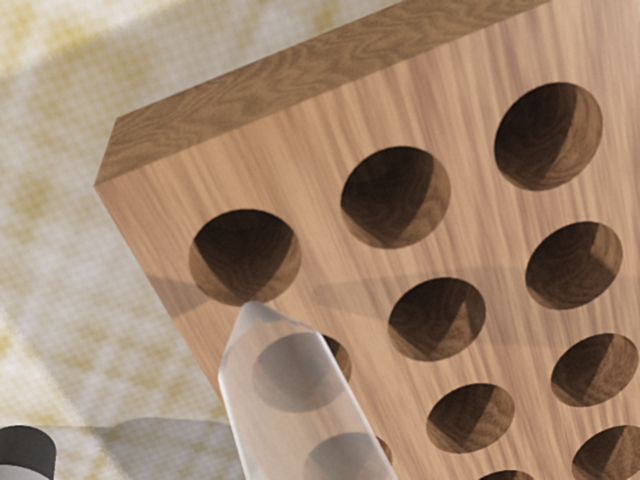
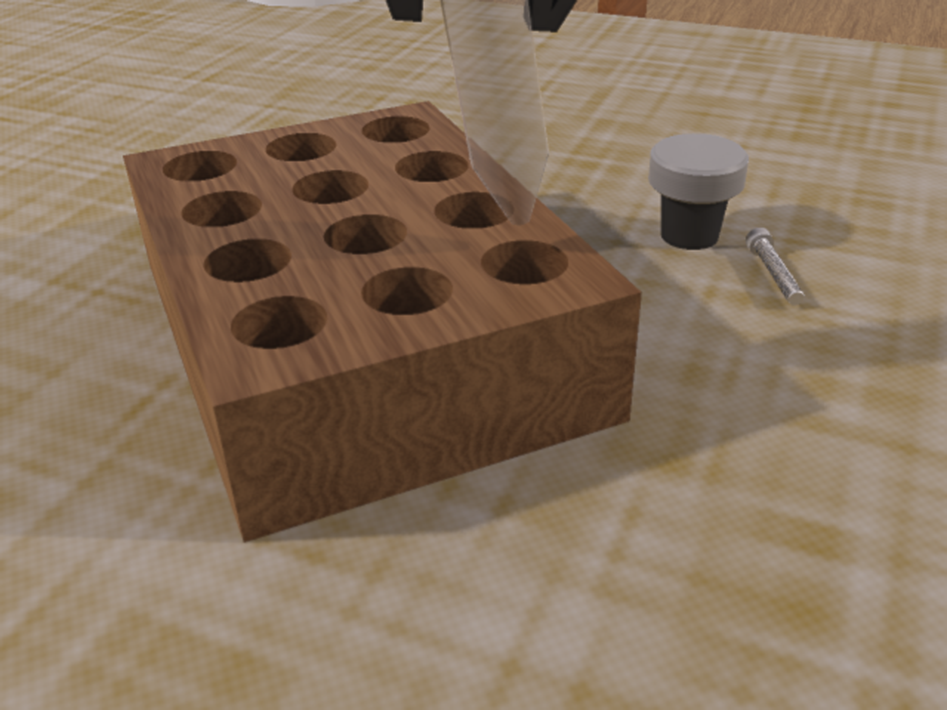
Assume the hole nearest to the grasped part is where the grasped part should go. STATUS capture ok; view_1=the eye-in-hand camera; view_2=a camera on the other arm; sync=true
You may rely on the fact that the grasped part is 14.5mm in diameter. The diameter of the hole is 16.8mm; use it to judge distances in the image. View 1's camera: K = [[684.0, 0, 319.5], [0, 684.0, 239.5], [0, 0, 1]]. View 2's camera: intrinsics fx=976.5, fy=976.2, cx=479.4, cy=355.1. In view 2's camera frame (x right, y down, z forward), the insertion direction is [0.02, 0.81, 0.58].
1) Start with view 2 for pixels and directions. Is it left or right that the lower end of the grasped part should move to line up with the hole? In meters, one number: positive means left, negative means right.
-0.0009
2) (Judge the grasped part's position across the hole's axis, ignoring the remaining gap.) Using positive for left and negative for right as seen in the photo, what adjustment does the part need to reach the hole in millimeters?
-0.9 mm
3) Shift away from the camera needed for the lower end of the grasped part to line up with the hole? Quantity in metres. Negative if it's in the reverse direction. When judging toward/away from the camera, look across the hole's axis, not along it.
-0.0052
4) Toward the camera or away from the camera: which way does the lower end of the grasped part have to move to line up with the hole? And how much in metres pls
Toward, 0.0052 m
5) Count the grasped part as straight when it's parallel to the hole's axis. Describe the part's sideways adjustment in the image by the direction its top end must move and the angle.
Right, 9°
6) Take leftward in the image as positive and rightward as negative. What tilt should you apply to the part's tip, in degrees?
9°
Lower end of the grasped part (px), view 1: [252, 311]
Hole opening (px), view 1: [245, 259]
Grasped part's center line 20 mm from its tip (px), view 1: [289, 403]
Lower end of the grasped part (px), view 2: [520, 220]
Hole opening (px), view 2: [524, 261]
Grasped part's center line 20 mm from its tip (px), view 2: [504, 122]
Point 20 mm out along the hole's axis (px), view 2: [525, 164]
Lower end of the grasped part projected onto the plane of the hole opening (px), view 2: [520, 248]
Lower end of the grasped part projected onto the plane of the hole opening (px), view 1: [249, 289]
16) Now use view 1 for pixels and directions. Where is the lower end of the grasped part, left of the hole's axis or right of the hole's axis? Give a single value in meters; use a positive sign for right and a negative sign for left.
0.0000
